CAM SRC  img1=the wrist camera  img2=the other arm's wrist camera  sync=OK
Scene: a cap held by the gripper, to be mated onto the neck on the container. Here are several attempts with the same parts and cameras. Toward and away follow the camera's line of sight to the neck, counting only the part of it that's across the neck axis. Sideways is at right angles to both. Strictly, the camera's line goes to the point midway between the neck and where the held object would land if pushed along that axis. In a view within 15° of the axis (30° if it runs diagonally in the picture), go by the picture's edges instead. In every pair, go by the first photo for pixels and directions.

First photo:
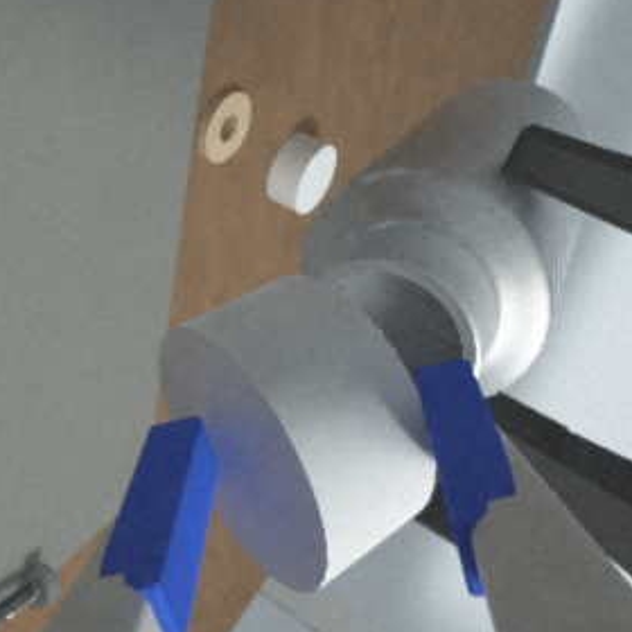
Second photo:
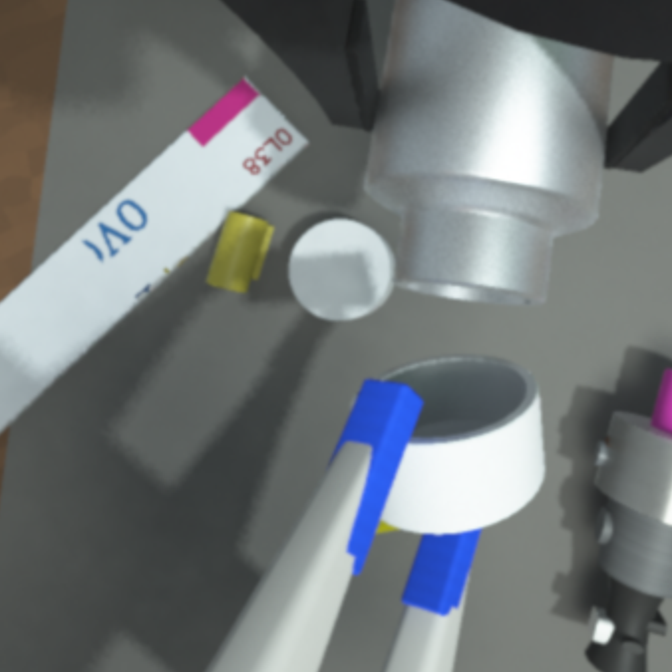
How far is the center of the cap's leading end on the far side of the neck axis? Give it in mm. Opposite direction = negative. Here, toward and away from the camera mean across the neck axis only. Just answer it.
-2
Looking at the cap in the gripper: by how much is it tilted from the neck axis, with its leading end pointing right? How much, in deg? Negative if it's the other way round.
21.5
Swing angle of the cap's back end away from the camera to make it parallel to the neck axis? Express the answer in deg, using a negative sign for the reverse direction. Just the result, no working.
-18.1
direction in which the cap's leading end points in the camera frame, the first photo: [0.77, -0.36, 0.53]

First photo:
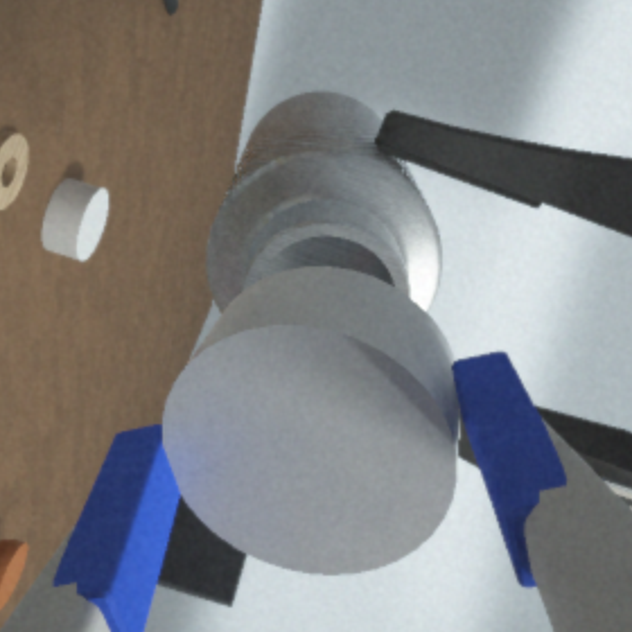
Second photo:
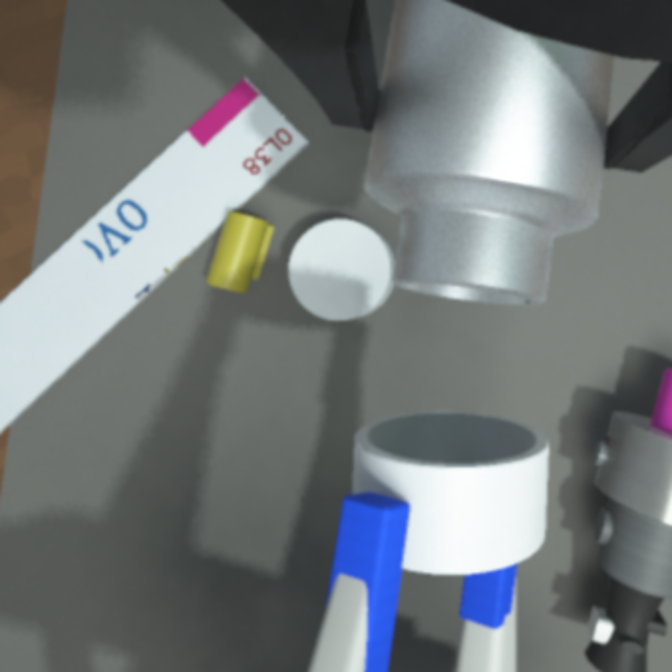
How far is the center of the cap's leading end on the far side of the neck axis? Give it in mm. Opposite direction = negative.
1
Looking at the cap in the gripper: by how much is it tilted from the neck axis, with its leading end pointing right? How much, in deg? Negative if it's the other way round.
11.3
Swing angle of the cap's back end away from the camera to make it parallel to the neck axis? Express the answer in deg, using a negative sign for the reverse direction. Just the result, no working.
-1.9
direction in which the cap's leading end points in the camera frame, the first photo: [0.19, -0.39, 0.90]

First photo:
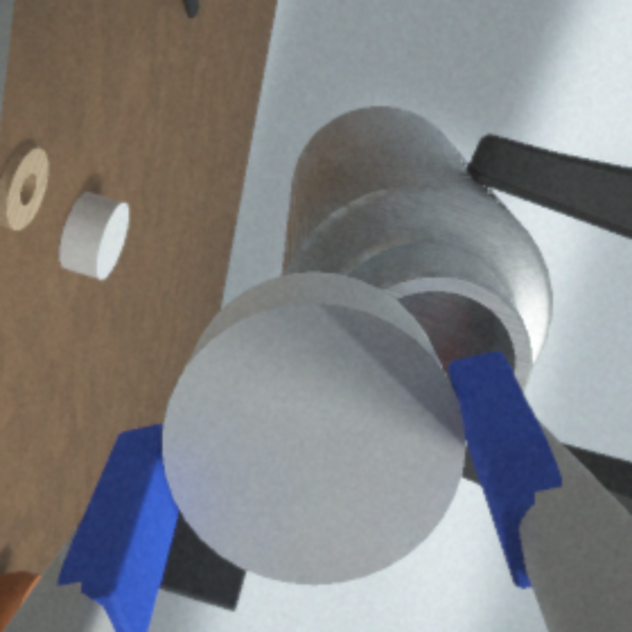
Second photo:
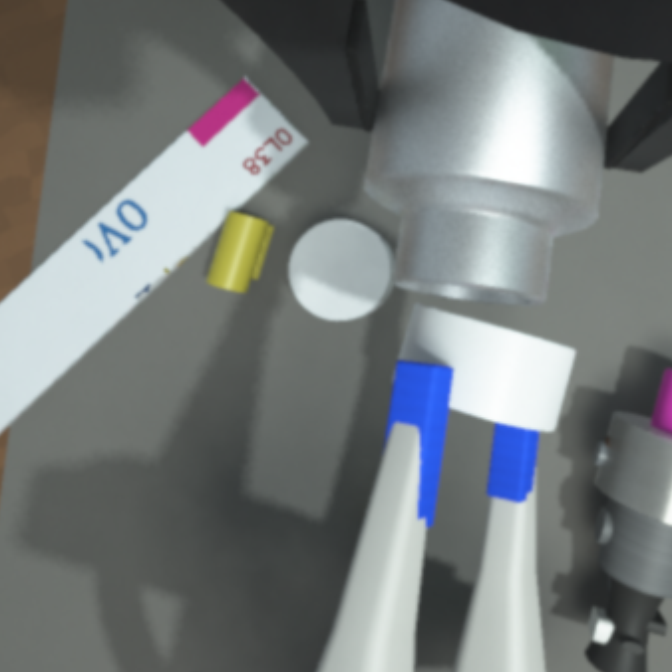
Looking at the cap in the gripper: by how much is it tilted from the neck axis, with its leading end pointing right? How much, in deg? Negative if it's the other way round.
-1.3
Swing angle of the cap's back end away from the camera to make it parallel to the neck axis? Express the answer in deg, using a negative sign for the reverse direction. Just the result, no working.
9.0
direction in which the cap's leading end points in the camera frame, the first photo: [0.00, -0.20, 0.98]
